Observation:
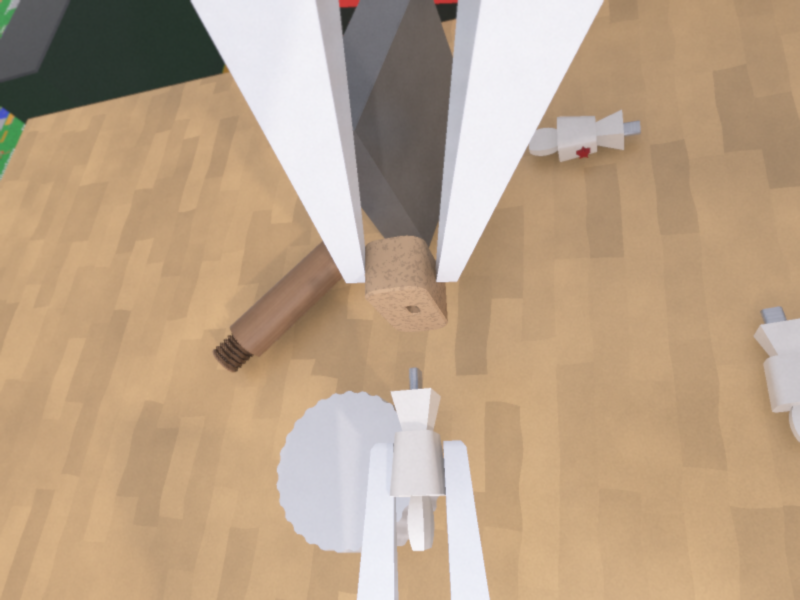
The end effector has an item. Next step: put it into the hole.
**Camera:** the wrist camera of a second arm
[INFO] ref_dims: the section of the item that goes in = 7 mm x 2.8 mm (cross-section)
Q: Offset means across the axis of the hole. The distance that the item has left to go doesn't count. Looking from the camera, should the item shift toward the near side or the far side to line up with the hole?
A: Near side

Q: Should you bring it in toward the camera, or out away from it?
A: In toward the camera

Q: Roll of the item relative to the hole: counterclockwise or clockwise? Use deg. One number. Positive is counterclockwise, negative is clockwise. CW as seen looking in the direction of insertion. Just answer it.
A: 0

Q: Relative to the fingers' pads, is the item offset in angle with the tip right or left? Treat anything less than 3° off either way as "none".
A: none

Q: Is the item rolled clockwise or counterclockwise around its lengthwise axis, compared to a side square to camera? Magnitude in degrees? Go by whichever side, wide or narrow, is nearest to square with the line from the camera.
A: counterclockwise, 14°

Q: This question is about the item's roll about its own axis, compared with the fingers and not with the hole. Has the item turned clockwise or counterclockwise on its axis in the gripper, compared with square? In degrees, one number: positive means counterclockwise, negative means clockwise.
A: 12

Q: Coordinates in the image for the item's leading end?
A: [415, 370]

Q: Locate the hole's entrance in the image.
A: [413, 310]

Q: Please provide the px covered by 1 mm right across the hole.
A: 3.3

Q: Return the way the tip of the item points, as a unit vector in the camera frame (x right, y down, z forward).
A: [-0.03, -0.93, 0.35]

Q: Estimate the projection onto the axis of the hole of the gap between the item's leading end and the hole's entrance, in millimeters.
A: 17.5 mm

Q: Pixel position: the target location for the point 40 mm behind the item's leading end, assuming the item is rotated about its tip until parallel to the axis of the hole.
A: [421, 515]
